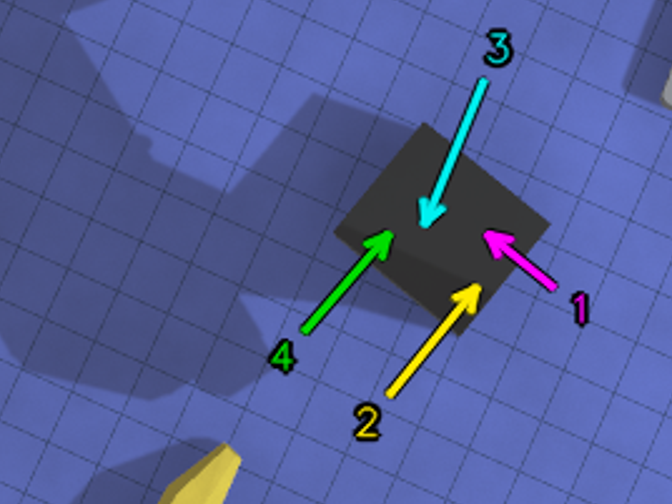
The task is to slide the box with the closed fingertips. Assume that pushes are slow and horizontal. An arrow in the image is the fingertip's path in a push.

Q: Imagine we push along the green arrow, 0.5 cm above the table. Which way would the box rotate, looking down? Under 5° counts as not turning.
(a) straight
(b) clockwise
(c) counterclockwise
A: b
